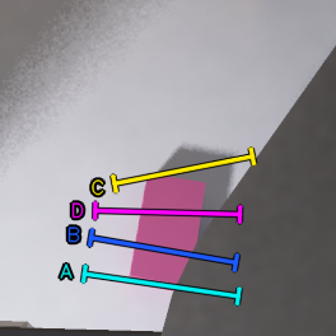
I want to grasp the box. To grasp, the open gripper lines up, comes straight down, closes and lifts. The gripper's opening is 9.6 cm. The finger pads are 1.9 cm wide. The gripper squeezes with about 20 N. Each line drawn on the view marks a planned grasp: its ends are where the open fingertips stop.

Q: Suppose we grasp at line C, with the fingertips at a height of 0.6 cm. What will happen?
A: It slips out as the fingers close.
